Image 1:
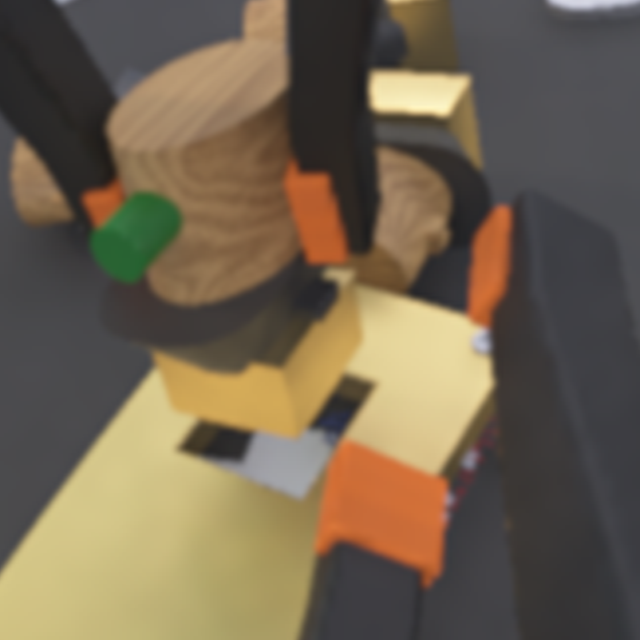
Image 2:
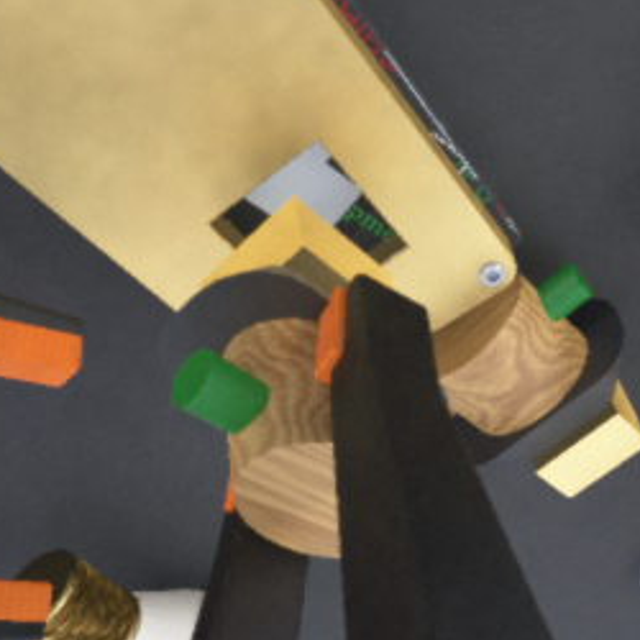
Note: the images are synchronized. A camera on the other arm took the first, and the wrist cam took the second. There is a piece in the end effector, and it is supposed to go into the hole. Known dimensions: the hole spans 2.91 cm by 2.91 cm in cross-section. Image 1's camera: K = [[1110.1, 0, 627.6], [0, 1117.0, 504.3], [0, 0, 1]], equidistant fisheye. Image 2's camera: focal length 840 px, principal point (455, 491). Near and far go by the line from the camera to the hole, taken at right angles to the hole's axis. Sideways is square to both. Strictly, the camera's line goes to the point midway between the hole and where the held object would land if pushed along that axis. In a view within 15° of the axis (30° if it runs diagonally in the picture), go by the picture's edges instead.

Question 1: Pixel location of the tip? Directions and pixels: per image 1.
(269, 378)
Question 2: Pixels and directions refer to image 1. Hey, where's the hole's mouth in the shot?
(276, 415)
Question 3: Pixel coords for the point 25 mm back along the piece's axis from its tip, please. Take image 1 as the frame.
(242, 266)
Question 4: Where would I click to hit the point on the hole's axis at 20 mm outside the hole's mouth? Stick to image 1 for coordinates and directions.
(254, 343)
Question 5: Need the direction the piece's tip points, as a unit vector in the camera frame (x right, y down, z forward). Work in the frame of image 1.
[-0.03, 0.67, 0.75]
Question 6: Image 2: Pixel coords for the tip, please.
(296, 275)
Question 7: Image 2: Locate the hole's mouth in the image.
(310, 236)
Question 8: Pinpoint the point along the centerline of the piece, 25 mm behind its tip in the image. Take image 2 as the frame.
(311, 362)
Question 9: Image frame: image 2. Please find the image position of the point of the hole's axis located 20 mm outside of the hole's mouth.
(311, 294)
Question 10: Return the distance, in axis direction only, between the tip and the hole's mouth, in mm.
13 mm
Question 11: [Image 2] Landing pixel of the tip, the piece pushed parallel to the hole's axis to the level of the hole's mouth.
(297, 238)
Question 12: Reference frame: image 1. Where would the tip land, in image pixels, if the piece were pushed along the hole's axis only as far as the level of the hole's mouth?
(283, 424)
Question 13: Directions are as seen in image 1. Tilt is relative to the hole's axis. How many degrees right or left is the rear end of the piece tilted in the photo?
2° right.
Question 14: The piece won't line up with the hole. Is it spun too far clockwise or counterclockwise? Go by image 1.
It's spun 5° too far counterclockwise.
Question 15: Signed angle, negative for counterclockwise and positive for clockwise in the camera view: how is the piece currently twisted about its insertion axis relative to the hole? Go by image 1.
-5°
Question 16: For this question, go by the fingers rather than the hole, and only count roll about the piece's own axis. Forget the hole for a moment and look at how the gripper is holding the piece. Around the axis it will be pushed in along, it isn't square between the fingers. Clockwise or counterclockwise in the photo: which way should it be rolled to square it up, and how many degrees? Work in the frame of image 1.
counterclockwise, 16 degrees
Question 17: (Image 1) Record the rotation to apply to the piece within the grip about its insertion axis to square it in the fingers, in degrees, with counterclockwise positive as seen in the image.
+16°
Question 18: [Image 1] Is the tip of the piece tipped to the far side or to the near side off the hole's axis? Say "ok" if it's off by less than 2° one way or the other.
Near side
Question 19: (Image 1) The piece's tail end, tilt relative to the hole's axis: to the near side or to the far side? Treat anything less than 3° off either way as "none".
Far side
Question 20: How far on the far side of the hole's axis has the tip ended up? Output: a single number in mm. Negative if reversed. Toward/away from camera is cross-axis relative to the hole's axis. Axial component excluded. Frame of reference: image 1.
-3
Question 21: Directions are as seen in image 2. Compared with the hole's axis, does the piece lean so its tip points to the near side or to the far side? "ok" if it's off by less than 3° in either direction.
ok
